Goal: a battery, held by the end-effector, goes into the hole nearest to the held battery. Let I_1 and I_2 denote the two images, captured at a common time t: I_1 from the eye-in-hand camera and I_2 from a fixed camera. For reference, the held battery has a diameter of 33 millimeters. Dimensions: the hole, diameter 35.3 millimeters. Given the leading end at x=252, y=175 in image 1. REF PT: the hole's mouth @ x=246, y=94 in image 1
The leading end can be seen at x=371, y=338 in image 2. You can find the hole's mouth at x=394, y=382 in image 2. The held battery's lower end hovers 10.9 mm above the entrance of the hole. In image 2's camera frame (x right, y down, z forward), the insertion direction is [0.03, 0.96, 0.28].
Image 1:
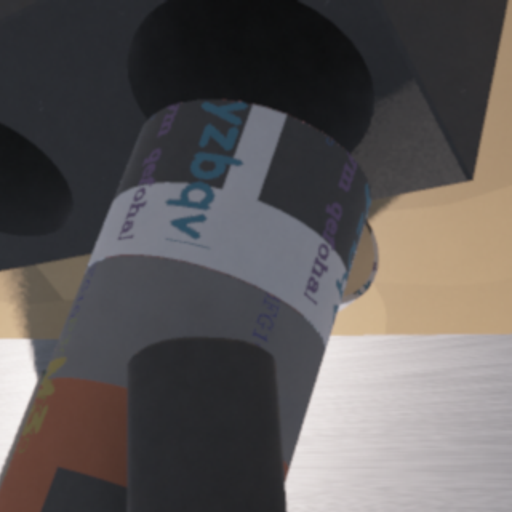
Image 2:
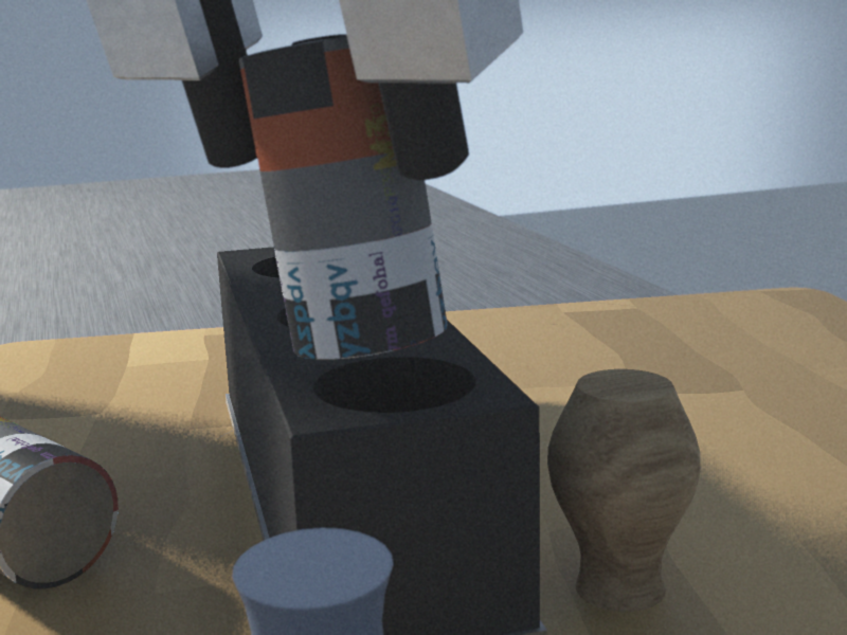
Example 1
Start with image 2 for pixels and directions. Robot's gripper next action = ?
Swing the battery's rear end 7.0° right and 5.2° closer to the camera, pivoting on its leading end. Move the battery 5 mm right and 2 mm farther from the camera. Then push it straight in.
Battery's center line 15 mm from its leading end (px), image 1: x=218, y=271
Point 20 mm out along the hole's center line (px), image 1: x=207, y=205
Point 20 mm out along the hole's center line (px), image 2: x=391, y=293
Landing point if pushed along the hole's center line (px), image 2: x=373, y=387
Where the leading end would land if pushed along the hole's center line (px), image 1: x=271, y=117
